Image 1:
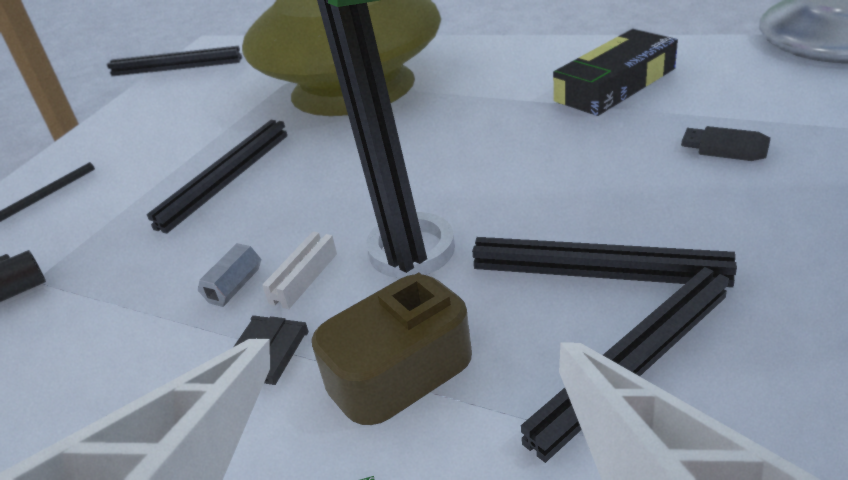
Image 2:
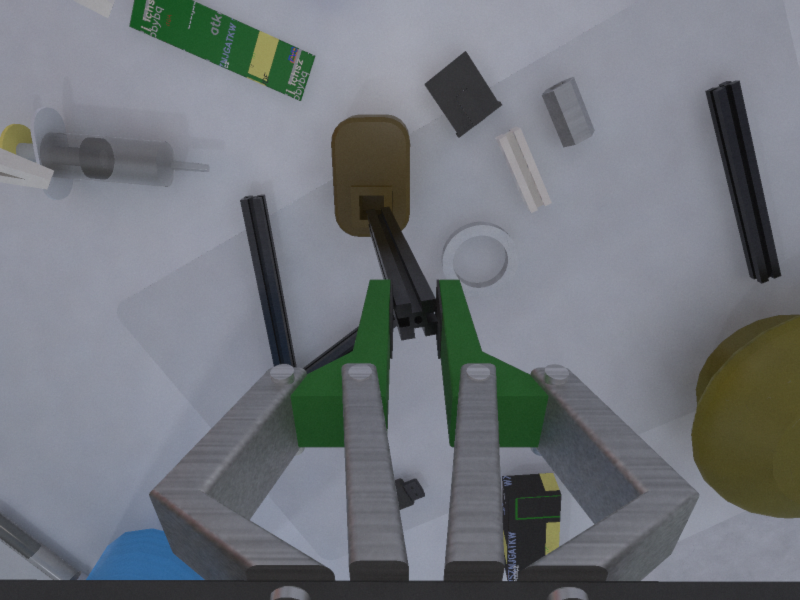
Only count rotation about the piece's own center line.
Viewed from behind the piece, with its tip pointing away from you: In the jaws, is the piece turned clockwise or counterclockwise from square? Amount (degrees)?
counterclockwise, 7 deg
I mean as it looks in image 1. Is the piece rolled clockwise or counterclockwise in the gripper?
counterclockwise
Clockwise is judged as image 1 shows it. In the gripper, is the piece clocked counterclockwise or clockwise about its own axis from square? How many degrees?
counterclockwise, 7 deg
